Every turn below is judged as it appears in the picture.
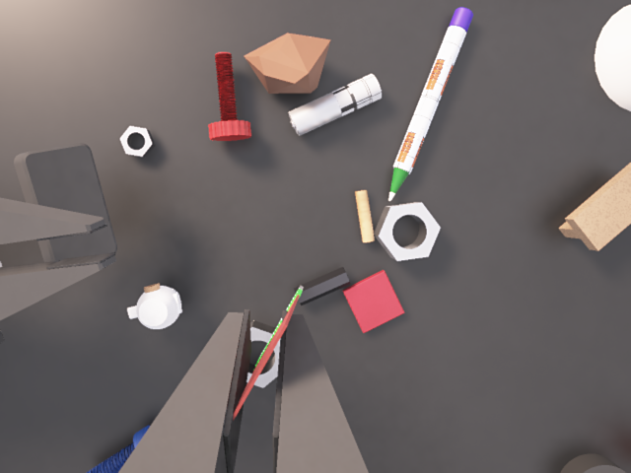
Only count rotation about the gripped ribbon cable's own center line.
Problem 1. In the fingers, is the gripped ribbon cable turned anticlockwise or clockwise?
Clockwise
